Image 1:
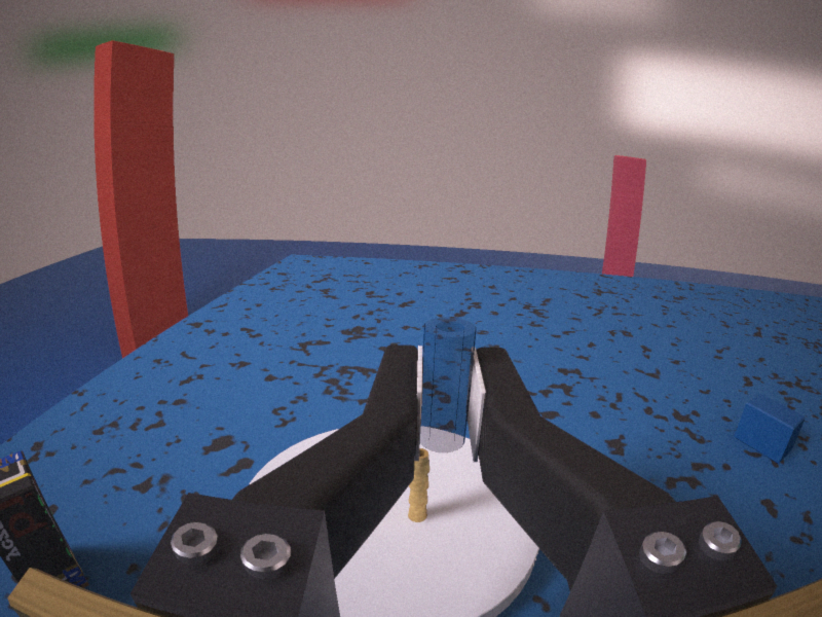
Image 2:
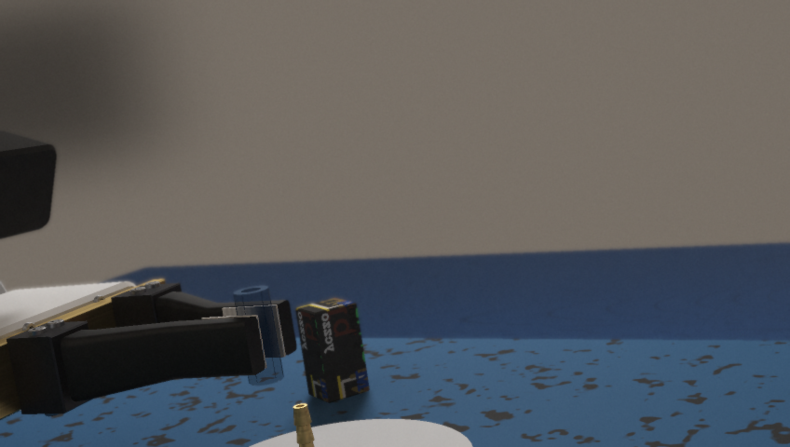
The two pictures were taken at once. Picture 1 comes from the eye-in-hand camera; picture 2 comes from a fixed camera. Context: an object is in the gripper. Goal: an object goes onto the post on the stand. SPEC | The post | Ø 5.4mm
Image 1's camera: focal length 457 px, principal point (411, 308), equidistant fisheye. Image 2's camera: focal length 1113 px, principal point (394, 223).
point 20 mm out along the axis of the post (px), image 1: (423, 384)
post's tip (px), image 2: (300, 405)
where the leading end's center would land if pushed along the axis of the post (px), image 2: (271, 411)
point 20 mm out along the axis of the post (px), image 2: (289, 341)
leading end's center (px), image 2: (266, 380)
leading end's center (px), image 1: (441, 439)
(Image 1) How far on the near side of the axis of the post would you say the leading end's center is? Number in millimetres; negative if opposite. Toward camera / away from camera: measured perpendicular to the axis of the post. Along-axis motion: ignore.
7.0
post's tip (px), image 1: (420, 453)
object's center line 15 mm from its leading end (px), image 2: (258, 331)
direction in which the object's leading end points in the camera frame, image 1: [-0.03, 0.94, 0.34]
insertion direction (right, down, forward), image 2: [0.14, 0.98, 0.14]
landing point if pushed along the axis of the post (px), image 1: (439, 471)
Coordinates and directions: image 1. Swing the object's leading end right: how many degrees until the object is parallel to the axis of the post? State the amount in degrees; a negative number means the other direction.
1
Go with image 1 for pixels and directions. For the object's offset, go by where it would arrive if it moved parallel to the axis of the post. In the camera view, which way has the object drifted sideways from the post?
To the right
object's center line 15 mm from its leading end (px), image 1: (446, 382)
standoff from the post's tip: 9.6 mm
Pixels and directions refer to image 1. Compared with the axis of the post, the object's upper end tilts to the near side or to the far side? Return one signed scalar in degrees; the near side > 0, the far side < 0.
0
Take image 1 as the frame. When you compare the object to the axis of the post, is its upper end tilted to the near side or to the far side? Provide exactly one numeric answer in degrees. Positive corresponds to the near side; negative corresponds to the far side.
0
